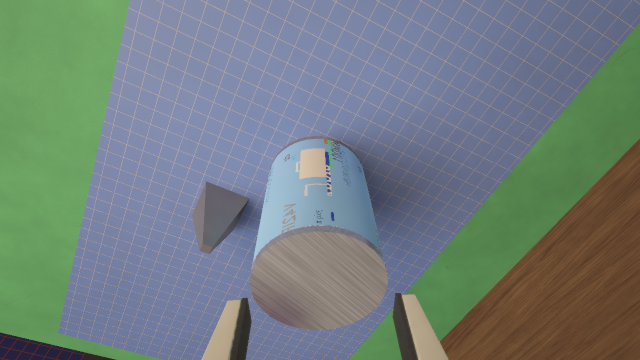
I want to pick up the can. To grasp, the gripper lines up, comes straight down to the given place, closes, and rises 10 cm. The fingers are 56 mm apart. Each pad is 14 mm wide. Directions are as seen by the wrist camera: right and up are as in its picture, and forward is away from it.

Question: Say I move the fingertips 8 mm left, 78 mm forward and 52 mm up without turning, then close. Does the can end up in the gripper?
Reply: No.
